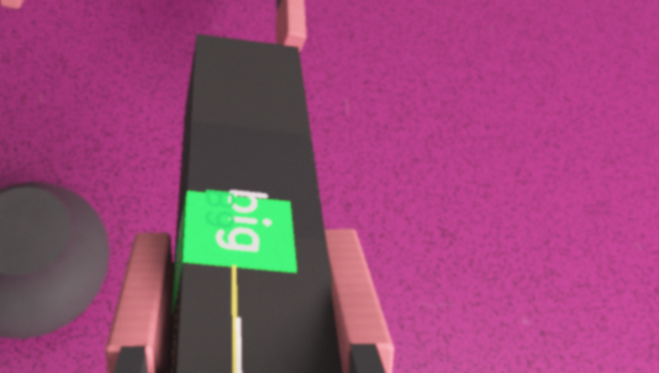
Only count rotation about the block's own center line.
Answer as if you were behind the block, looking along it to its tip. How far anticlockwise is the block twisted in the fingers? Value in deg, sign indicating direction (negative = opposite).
-11
